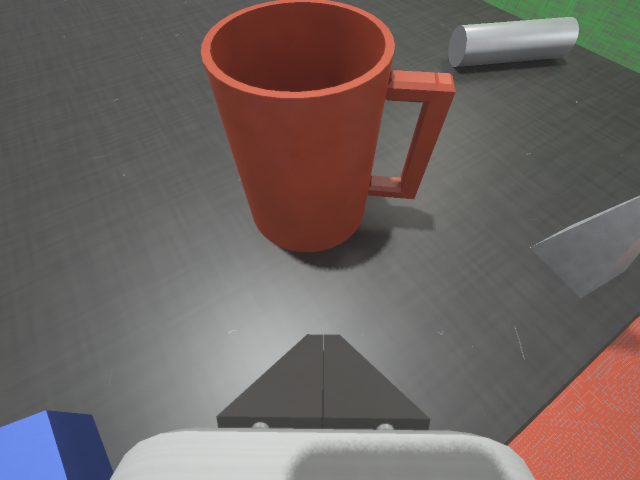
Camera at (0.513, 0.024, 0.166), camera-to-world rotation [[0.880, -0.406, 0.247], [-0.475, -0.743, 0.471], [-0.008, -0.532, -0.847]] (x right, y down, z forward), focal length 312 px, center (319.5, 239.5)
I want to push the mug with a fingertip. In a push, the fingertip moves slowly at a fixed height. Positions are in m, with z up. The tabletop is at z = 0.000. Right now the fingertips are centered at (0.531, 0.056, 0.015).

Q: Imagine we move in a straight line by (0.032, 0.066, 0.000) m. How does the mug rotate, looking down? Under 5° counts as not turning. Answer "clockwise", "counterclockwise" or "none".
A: none
